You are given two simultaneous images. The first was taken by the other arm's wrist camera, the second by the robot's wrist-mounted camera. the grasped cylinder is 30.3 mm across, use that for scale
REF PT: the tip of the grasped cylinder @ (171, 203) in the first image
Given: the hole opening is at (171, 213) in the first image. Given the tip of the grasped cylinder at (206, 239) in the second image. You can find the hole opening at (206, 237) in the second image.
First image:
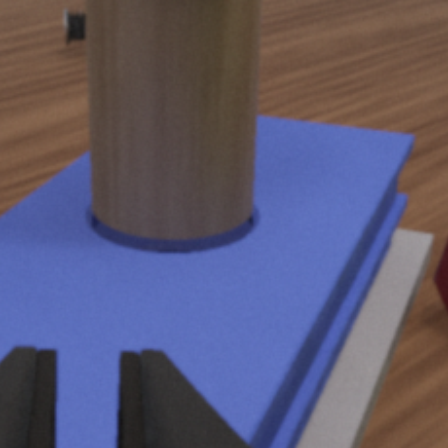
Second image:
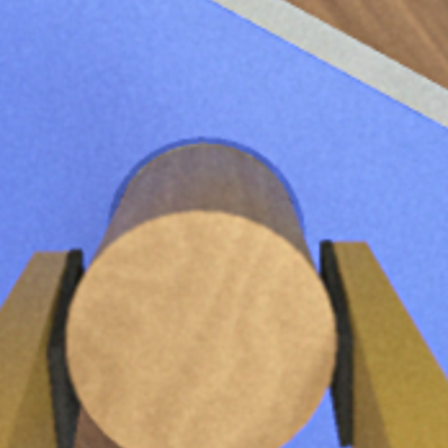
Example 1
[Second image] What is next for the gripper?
It's lined up and straight, so slide it straight in.

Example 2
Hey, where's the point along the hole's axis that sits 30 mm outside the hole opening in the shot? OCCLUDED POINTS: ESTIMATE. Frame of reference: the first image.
(172, 59)

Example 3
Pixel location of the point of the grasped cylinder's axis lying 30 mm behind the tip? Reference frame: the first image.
(172, 47)

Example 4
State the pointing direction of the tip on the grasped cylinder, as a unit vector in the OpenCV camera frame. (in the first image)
[0.04, 0.91, 0.40]

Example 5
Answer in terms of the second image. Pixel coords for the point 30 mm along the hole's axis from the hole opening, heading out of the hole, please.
(204, 271)

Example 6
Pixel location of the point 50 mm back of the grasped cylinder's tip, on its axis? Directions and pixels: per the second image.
(203, 303)

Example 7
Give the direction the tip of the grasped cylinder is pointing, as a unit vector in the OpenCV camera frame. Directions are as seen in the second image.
[-0.06, -0.26, 0.96]

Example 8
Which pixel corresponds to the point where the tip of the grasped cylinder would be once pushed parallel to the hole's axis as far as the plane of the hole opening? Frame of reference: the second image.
(206, 237)

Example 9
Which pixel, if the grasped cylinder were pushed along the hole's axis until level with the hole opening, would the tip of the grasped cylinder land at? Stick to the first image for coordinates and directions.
(171, 213)
